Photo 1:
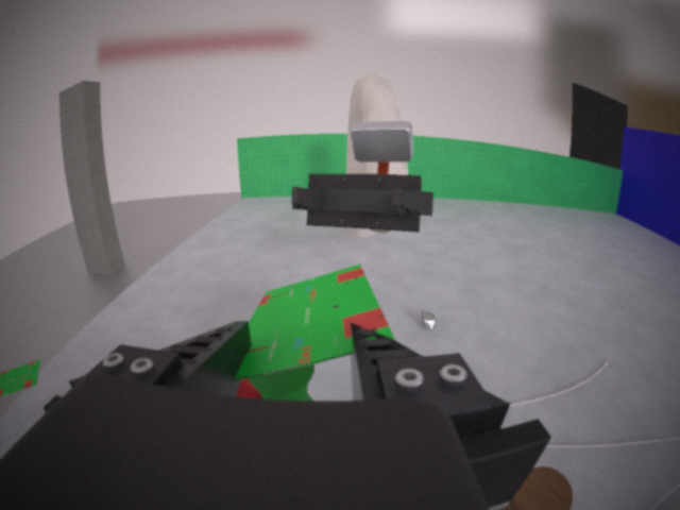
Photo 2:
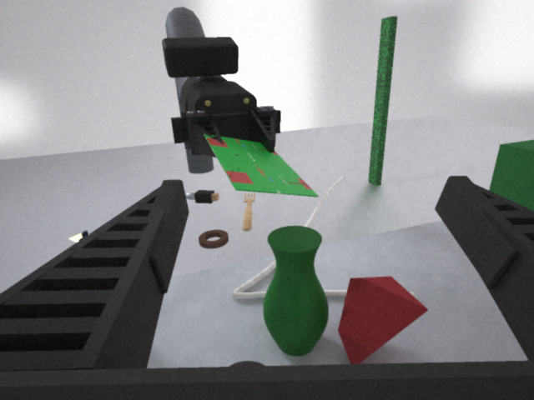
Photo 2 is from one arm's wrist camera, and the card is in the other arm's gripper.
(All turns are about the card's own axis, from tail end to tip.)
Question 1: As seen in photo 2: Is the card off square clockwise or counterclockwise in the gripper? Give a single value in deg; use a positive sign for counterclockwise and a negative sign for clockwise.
-16

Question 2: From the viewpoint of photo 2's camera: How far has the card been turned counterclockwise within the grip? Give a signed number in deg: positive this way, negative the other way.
-16

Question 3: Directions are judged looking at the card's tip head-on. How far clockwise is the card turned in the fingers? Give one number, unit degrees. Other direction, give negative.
16

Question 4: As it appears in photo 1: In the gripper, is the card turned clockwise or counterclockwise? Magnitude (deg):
Counterclockwise, 16 deg
